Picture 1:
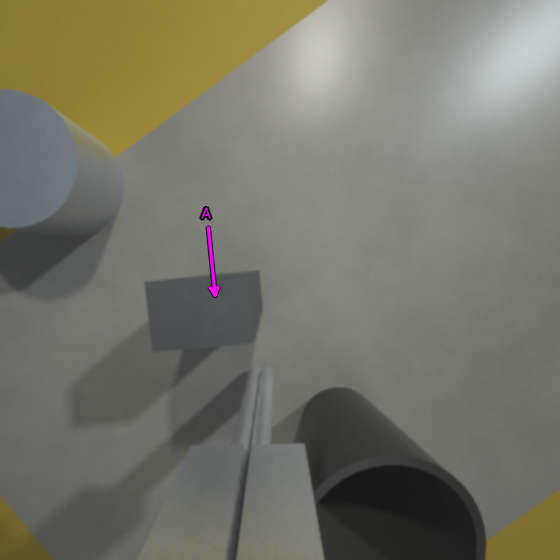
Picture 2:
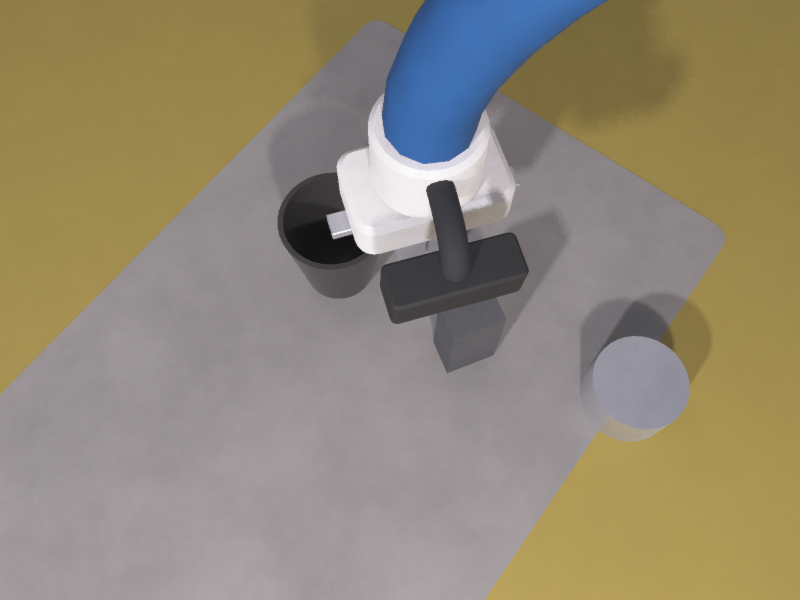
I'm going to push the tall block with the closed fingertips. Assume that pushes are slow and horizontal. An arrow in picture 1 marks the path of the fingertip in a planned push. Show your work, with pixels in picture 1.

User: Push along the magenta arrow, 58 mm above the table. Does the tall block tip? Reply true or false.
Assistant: Center of mass: (220, 299)
Path: (208, 227) to (215, 295)
The push is 58 mm up, and the edge of the base is 12 mm past the center of mass.
Tipping takes table friction over about 0.2, and most tables have more.
Answer: true
